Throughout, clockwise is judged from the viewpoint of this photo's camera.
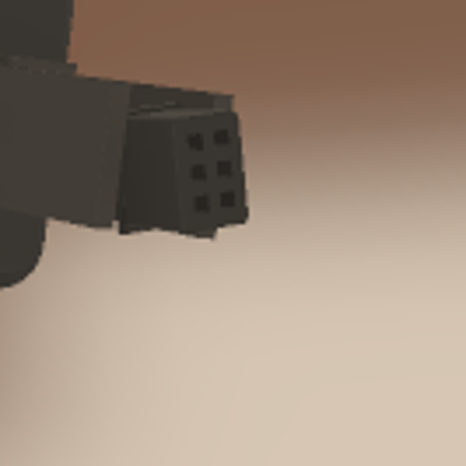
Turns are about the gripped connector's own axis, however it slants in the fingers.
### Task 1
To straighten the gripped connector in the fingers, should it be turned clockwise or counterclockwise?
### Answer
Clockwise
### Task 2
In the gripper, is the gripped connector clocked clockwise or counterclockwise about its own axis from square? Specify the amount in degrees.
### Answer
Counterclockwise, 12 deg
